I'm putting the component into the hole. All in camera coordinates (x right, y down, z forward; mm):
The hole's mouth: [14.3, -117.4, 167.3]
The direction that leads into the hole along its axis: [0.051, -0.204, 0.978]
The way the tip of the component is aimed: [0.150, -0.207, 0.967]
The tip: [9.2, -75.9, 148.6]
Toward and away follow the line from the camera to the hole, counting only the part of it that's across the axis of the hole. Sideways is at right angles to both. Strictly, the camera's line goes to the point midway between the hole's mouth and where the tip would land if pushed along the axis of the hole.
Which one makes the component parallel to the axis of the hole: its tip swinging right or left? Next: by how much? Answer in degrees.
6° left

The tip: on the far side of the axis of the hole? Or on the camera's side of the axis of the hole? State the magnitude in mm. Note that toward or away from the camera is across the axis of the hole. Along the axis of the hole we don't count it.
37 mm to the camera's side

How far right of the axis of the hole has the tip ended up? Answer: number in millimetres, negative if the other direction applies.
-2

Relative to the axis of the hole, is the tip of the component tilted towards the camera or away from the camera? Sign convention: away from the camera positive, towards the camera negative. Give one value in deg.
1
